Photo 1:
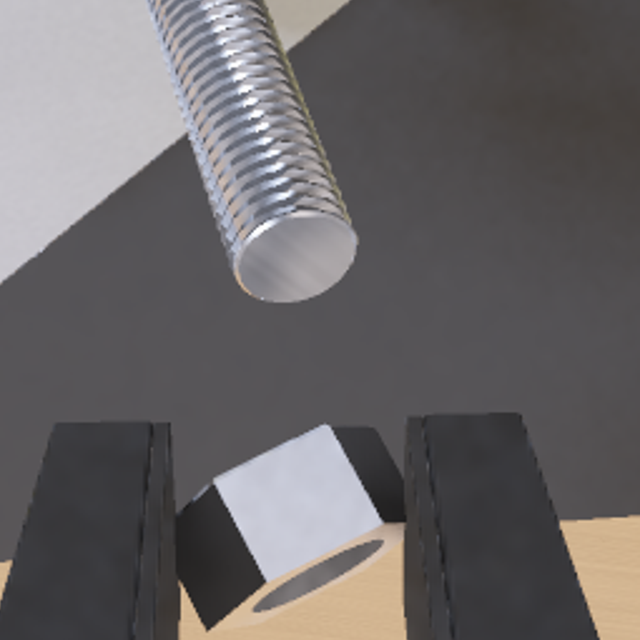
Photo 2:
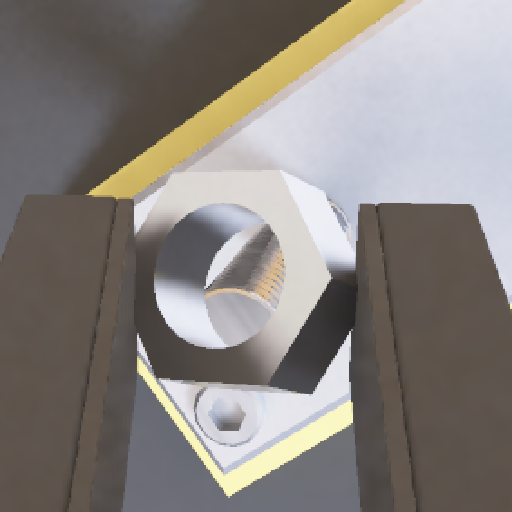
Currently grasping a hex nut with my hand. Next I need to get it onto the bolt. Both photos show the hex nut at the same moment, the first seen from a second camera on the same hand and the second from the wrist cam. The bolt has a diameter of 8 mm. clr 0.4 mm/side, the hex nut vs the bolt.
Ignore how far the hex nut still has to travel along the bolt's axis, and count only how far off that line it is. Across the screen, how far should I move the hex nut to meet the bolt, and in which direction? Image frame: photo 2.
4.5 mm to the left
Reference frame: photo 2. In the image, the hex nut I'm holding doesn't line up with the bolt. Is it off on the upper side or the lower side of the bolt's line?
upper
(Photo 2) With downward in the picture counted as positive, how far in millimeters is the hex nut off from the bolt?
-7.4 mm
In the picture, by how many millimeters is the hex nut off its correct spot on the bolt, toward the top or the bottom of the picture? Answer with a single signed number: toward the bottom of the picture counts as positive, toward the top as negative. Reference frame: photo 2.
-7.4 mm
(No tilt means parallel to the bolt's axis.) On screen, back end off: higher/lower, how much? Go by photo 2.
Higher, 23°
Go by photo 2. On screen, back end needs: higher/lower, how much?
Lower, 23°
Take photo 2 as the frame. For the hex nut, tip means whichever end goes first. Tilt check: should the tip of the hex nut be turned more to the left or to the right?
left
